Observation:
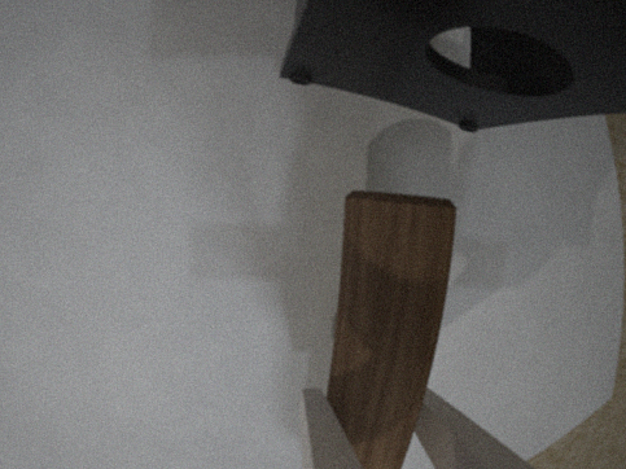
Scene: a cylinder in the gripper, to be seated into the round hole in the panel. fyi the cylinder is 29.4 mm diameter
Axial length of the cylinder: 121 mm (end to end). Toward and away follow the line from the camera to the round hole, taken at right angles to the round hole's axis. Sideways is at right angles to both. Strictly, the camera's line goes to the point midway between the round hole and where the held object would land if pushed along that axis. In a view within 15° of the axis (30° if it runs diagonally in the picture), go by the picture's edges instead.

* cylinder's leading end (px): [401, 193]
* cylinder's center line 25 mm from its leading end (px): [393, 289]
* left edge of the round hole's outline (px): [425, 53]
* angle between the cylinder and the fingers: 90 degrees
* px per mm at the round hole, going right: 5.0
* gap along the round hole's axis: 28 mm
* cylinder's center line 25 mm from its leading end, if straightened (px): [381, 288]
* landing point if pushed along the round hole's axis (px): [414, 90]
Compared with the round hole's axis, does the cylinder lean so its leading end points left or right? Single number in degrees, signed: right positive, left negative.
-7
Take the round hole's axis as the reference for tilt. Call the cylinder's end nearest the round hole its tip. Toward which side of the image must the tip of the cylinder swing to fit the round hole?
Right
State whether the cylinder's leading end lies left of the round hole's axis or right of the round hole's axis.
left
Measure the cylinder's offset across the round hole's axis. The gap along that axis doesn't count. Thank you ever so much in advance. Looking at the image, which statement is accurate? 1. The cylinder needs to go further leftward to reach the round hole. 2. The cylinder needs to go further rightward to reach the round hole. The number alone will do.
2
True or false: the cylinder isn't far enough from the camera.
False
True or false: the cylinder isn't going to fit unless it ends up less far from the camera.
True
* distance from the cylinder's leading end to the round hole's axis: 31 mm
